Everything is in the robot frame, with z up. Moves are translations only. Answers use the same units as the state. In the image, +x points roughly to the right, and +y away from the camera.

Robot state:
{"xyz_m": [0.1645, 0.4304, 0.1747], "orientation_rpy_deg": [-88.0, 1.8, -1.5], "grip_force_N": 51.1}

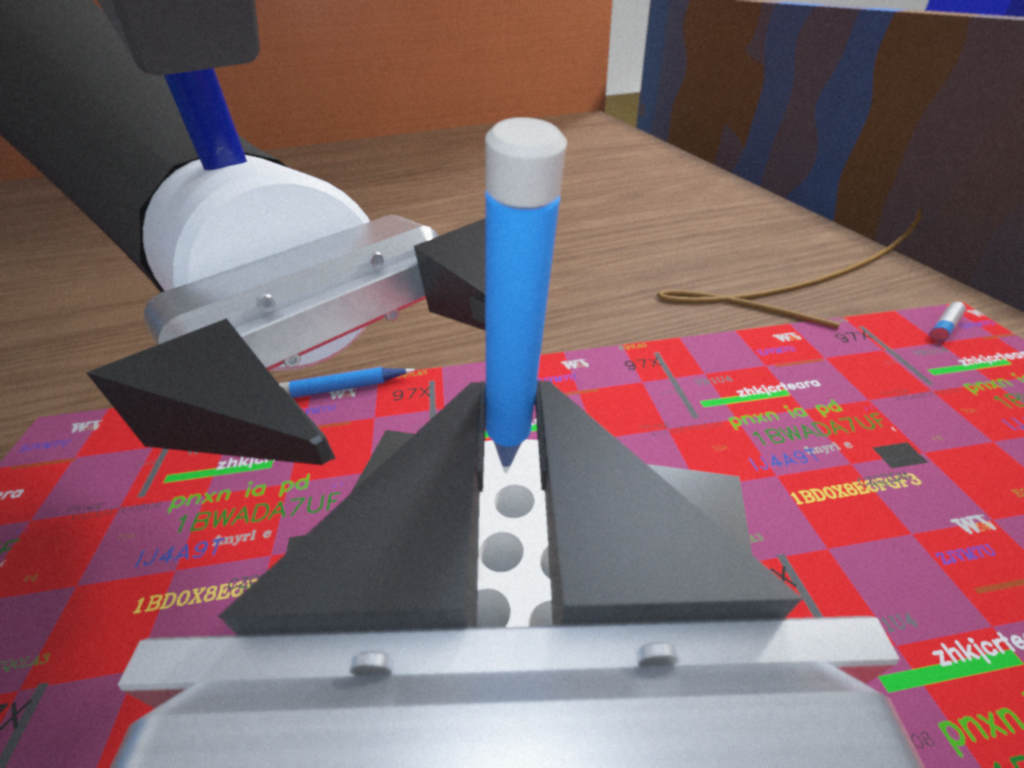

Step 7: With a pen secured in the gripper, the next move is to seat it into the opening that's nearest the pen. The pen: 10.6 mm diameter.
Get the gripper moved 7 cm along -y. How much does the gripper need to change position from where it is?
[0.0000, -0.0700, 0.0000]
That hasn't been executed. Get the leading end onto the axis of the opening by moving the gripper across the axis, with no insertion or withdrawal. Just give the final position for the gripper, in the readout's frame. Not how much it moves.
[0.1662, 0.4297, 0.1747]
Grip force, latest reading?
51.1 N
